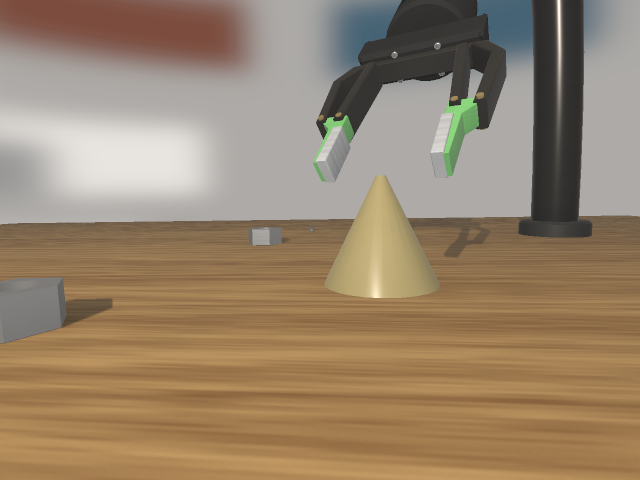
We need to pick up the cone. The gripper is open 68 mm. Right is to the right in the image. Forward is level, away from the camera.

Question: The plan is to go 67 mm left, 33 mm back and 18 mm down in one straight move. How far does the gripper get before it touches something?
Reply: All the way
